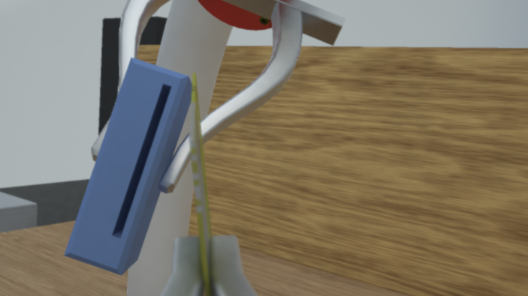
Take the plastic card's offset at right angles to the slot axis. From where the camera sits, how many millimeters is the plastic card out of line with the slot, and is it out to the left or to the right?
22.3 mm, to the right
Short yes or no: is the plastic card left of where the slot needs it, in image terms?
No
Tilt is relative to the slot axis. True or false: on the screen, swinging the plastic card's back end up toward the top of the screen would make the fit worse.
False
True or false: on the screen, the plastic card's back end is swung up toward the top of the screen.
False
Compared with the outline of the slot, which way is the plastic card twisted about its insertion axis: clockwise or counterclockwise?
It's twisted counterclockwise.
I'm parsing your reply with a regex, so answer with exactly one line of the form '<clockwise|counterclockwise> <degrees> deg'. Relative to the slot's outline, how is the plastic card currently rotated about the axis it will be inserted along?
counterclockwise 24 deg
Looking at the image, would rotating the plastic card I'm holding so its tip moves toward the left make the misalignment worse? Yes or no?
Yes
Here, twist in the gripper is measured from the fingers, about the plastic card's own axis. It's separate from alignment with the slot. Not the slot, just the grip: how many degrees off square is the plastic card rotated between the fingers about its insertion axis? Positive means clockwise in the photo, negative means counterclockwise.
-4°
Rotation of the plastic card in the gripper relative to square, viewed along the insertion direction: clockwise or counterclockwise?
Counterclockwise
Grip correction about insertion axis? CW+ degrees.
+4°
